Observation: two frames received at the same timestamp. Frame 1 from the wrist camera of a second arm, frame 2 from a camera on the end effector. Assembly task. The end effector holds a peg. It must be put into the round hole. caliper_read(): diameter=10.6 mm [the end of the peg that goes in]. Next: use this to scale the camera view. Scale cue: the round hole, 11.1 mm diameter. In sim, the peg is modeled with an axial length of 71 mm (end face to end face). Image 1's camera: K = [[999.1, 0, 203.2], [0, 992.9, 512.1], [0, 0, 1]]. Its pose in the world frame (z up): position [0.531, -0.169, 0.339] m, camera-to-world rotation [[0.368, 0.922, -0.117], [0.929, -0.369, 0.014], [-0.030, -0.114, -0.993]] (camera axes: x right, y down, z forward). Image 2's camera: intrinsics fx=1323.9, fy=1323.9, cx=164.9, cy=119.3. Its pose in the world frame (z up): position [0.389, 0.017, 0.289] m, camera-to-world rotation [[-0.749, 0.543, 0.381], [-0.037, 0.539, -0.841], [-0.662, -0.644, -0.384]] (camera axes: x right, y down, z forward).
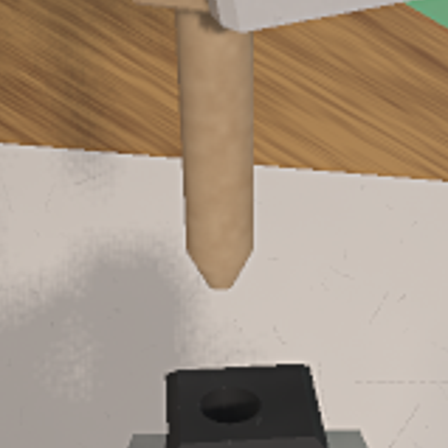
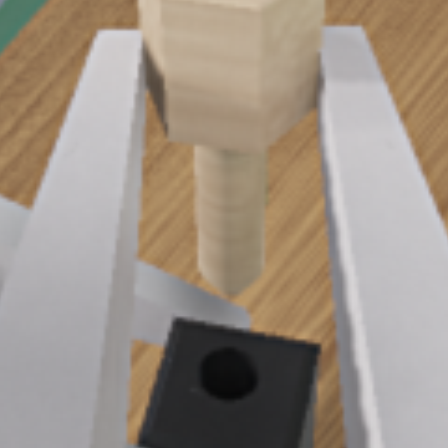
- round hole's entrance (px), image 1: (230, 405)
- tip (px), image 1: (220, 284)
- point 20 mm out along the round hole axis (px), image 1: (228, 307)
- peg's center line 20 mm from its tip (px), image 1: (217, 164)
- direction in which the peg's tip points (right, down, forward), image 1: [0.03, 0.74, 0.67]
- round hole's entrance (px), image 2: (228, 373)
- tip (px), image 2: (231, 286)
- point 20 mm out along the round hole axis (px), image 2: (228, 306)
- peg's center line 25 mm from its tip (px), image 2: (230, 186)
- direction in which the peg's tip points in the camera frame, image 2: [0.04, 0.69, 0.72]
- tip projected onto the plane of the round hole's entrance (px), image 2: (232, 369)
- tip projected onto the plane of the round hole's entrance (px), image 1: (223, 404)
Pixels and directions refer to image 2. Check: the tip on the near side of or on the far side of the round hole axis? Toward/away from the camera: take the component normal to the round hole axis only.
far side
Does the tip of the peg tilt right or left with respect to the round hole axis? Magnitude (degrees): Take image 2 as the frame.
0 deg
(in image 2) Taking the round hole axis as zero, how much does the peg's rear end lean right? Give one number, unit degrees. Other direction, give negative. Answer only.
0
